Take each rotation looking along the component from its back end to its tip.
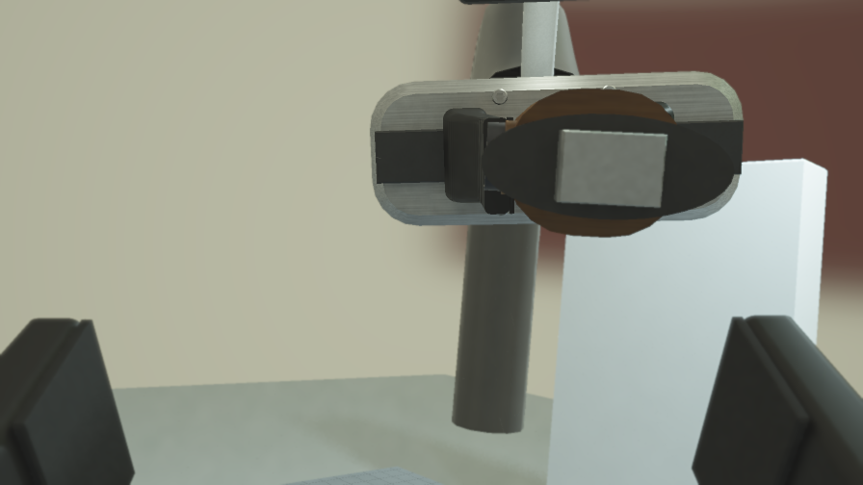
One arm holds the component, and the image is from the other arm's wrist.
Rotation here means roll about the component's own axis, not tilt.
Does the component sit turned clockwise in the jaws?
No
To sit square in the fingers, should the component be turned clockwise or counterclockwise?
Clockwise
